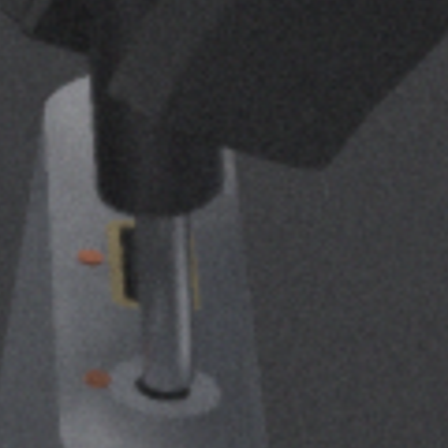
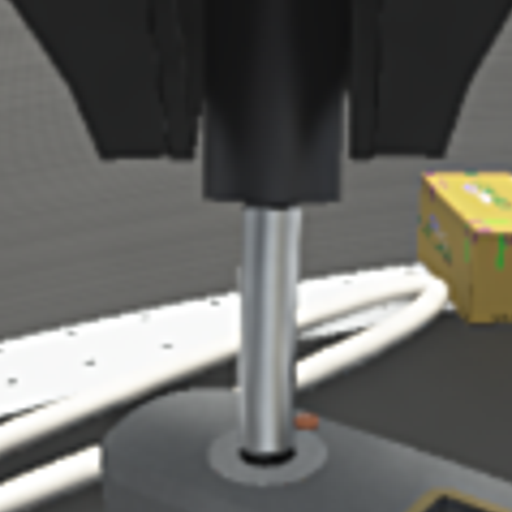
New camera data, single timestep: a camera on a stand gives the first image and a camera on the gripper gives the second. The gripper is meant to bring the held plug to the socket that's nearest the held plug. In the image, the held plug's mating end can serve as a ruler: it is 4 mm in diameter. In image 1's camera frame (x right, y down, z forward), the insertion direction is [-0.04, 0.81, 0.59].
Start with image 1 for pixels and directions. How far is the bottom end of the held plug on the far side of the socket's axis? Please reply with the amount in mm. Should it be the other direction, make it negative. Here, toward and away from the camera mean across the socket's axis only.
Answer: 0.3

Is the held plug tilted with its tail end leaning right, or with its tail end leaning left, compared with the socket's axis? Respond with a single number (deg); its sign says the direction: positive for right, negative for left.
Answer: -11

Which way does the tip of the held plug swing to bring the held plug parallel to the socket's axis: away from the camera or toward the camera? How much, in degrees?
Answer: Toward, 8 degrees
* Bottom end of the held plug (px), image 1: [170, 381]
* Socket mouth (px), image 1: [162, 388]
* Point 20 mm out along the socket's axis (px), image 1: [208, 151]
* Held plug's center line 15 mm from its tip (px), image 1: [161, 216]
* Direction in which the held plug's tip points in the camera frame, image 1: [0.18, 0.75, 0.64]
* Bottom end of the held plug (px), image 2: [265, 451]
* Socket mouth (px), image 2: [267, 453]
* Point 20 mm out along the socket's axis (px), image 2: [262, 185]
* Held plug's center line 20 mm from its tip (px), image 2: [272, 169]
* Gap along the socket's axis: 0.5 mm
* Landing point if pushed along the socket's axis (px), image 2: [266, 456]
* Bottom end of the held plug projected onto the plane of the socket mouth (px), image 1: [169, 387]
